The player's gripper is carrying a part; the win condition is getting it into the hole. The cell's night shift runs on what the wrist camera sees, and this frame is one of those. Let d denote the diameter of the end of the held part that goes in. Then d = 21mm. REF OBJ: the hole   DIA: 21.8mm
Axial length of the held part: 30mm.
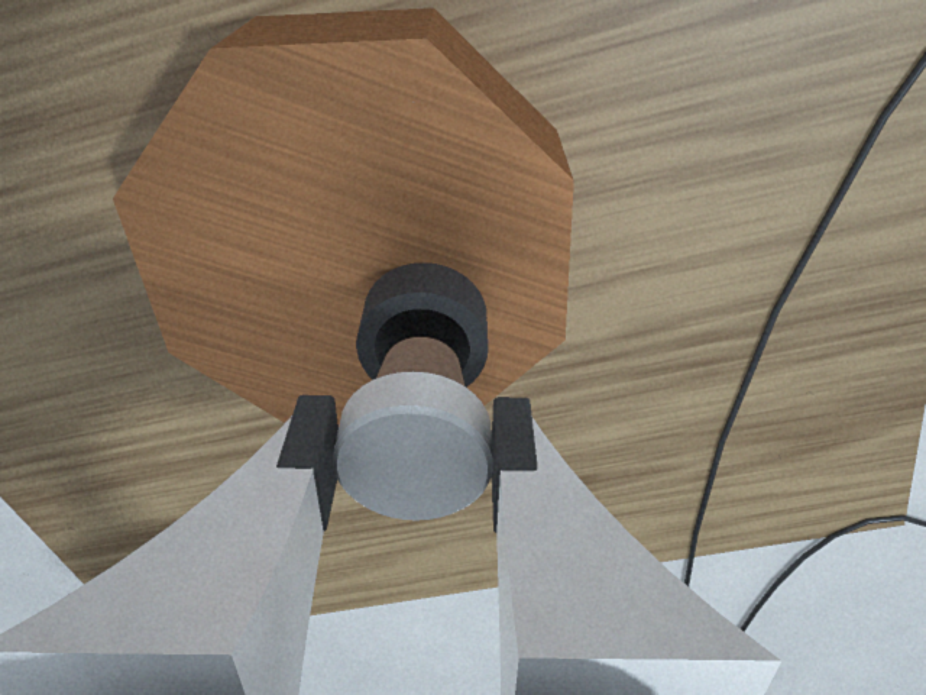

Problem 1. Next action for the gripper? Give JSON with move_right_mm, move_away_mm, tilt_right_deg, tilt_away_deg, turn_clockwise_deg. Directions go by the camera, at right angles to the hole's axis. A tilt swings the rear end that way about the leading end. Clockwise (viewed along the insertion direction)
{"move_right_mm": -0.3, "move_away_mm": 0.2, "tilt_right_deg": 0, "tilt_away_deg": 0, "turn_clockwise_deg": 0}
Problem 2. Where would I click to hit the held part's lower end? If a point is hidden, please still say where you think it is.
(421, 368)
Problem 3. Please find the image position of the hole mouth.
(422, 349)
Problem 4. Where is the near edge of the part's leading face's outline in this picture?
(424, 337)
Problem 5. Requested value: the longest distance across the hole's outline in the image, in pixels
96 px
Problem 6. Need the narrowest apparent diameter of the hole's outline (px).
77 px
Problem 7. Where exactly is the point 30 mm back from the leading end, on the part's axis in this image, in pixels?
(412, 468)
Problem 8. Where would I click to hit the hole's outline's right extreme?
(469, 353)
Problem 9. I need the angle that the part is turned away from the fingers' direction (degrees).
0°
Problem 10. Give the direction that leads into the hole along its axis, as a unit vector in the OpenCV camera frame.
[0.01, -0.58, 0.81]
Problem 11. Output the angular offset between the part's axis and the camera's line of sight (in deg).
38°
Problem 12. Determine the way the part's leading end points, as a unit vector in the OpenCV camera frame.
[0.01, -0.58, 0.81]
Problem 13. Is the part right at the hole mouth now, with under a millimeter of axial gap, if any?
No
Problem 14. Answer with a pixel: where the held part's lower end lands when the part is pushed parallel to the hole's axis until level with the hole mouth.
(423, 349)
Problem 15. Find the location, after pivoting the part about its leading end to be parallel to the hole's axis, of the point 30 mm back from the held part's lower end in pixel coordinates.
(412, 468)
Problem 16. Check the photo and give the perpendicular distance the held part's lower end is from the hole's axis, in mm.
0 mm
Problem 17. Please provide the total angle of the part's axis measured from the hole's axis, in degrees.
0°
